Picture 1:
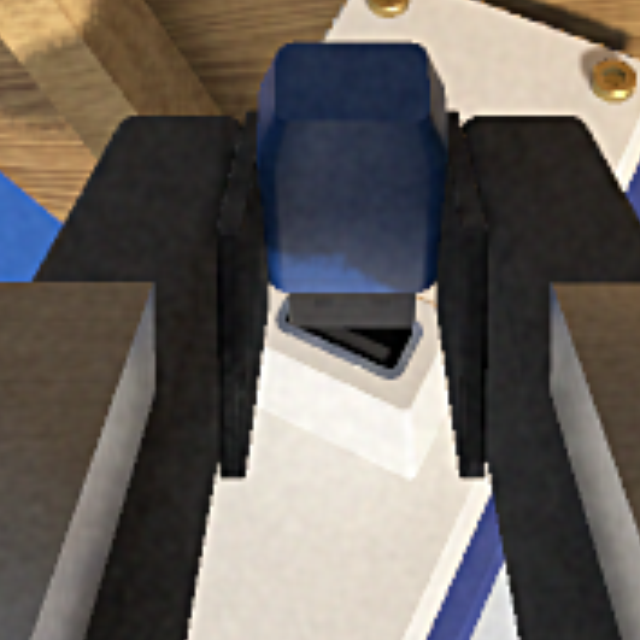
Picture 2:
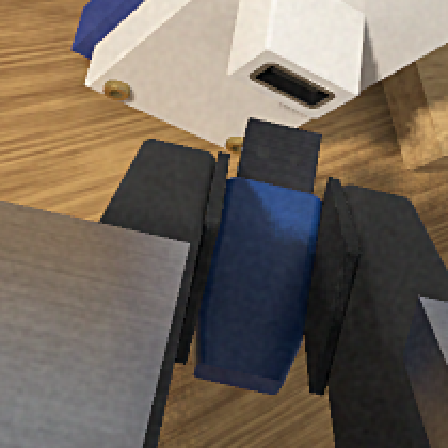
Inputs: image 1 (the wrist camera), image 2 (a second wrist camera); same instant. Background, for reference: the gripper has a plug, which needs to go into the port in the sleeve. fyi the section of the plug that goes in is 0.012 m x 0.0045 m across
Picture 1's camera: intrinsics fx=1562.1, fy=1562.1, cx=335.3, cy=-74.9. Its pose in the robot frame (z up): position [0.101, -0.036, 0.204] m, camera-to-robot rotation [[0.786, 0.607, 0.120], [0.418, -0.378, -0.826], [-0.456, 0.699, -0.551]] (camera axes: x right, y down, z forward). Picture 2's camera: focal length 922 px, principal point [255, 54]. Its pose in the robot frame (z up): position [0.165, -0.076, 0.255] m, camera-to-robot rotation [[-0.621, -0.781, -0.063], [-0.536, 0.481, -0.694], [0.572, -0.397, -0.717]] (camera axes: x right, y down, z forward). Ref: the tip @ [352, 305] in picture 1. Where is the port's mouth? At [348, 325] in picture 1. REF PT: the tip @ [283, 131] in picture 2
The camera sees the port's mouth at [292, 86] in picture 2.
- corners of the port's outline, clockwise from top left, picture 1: [306, 280], [415, 328], [393, 371], [283, 321]
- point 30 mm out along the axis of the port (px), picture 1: [331, 175]
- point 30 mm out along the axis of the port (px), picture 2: [271, 251]
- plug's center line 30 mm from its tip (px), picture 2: [250, 310]
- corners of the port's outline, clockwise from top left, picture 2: [253, 77], [271, 65], [331, 95], [312, 106]
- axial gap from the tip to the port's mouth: 10.9 mm
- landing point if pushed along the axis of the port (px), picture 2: [290, 75]
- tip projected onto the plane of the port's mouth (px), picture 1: [357, 354]
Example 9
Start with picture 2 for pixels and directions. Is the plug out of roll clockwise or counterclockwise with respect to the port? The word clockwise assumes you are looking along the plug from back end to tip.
counterclockwise
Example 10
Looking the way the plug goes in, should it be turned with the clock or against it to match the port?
With it
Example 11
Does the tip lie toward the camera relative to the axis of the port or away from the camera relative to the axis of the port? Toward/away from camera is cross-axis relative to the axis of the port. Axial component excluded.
toward
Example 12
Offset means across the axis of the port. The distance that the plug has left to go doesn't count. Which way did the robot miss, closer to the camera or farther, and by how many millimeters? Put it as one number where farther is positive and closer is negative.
-3.3 mm
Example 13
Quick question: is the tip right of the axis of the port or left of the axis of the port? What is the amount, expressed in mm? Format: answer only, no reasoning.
left, 0.5 mm
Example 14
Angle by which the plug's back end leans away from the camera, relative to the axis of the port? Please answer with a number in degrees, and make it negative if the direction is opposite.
-1
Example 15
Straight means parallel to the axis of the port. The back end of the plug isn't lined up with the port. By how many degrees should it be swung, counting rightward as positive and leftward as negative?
+3°
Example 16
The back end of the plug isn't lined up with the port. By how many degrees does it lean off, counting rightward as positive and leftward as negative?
-3°
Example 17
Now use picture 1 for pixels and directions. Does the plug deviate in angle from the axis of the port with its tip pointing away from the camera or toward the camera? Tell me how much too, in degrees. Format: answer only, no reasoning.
away, 1 deg
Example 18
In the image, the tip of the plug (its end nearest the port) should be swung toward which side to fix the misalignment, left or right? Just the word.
right
